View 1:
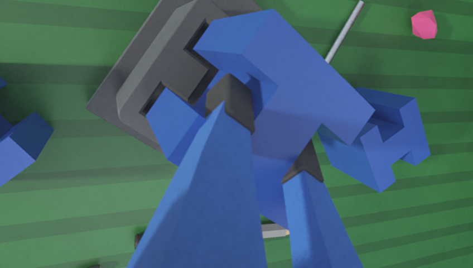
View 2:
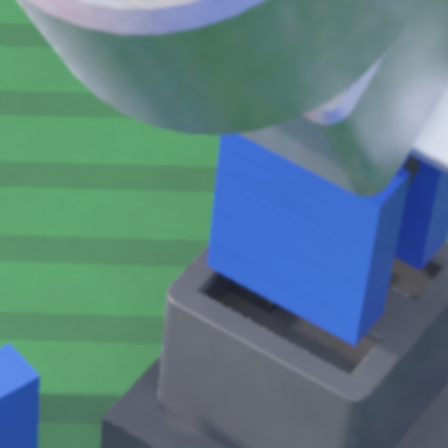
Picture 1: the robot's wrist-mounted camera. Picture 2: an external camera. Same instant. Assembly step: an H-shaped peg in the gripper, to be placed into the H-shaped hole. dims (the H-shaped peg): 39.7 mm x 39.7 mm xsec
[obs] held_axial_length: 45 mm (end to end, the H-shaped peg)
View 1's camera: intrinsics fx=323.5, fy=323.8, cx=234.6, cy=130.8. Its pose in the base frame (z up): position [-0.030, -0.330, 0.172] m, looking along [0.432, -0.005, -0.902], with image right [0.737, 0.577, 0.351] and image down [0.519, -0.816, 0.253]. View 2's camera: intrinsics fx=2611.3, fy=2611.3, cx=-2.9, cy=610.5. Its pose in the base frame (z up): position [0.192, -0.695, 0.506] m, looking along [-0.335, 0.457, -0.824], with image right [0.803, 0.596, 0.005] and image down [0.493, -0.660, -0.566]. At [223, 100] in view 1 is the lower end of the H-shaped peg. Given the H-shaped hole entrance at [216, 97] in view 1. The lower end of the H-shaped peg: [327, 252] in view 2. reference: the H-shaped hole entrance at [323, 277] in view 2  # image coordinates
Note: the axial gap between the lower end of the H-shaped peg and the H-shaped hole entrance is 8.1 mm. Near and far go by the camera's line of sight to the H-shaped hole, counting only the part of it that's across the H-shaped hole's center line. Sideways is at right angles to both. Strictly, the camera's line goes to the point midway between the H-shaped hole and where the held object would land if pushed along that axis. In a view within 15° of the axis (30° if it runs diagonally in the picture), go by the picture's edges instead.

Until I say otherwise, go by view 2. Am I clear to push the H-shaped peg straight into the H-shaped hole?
Yes. It's lined up and straight, so push it straight in.

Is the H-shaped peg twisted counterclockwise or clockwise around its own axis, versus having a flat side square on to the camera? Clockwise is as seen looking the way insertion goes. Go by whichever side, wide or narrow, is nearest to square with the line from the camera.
Clockwise
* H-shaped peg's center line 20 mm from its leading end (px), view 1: [243, 111]
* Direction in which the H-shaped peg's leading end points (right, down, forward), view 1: [-0.35, -0.25, 0.90]
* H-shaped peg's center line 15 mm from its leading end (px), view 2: [334, 206]
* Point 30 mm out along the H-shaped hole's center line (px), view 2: [338, 186]
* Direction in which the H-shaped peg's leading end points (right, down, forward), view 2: [0.00, 0.57, 0.82]
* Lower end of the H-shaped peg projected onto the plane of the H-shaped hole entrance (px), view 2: [323, 276]
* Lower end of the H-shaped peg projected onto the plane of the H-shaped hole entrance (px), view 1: [216, 97]
